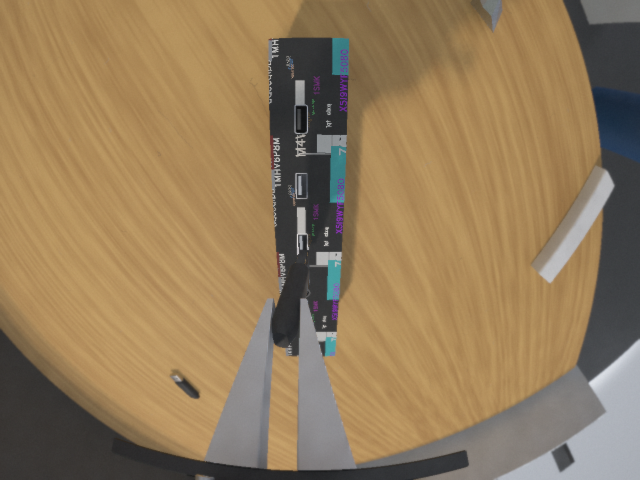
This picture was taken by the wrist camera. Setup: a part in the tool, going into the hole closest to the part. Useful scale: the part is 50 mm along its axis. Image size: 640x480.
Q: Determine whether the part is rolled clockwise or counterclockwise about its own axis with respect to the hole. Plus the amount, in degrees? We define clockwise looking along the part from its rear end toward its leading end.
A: 0°
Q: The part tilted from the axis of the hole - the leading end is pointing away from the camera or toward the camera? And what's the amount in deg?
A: toward, 8°
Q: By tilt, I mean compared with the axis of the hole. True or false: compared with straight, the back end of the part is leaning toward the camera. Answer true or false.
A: false
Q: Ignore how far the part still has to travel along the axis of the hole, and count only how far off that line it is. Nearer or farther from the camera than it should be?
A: farther
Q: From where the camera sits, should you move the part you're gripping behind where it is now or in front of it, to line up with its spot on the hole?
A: In front
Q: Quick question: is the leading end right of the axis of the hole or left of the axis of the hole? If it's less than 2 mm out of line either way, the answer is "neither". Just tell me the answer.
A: neither
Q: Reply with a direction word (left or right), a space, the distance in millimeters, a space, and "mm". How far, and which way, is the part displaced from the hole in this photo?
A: right 1.5 mm
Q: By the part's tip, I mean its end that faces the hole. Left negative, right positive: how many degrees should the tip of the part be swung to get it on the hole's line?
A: -9°
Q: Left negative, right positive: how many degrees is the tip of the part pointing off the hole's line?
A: 9°
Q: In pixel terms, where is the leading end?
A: [304, 259]
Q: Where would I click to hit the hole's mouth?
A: [302, 244]
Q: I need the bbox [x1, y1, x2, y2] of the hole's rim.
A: [297, 234, 307, 254]
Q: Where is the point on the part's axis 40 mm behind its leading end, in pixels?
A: [286, 321]
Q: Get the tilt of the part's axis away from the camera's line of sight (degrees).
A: 40°
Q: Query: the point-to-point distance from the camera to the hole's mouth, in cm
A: 15.0 cm
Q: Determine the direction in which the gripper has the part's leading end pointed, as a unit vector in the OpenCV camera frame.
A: [0.14, -0.56, 0.82]
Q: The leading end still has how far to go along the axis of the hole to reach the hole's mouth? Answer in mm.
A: 11.4 mm
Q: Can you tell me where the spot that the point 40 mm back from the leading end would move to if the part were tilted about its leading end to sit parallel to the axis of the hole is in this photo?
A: [302, 314]
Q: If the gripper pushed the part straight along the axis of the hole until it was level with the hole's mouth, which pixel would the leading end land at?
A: [305, 248]
